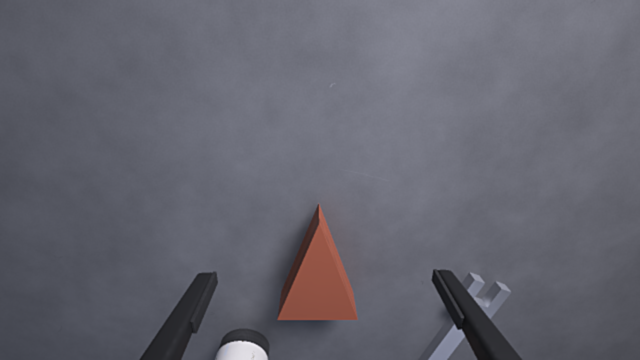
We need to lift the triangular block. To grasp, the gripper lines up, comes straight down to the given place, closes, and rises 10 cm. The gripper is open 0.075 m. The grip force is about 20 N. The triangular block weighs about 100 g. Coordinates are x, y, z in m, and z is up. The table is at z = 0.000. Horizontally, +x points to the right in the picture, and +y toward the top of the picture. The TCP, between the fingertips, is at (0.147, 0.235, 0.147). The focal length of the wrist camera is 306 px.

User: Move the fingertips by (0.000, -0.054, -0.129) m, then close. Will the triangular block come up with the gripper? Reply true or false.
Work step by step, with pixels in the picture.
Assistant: Open fingertips: (272, 224) and (365, 223)
Their height above the table: 0.018 m
Way in: clear.
The fingers overlap it by 0.016 m from their tips.
Width at the pads: 0.008 m
Once gripped, the pads press on it about 20° from head-on.
Weight: about 100 g
Center of mass: (317, 276), 0.053 m horizontally from the middle of where it's gripped
The pads can hold that.
Answer: true
